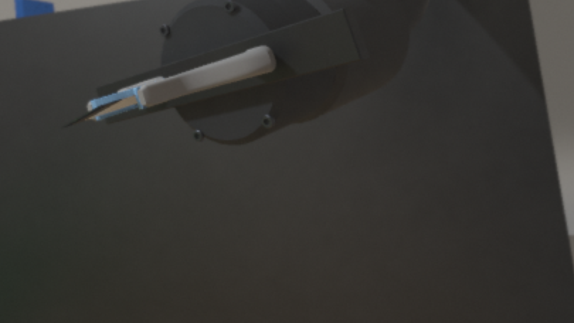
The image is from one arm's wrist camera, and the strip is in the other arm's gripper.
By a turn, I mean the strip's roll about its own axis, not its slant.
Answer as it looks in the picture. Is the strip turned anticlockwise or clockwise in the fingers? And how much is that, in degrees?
anticlockwise, 9°
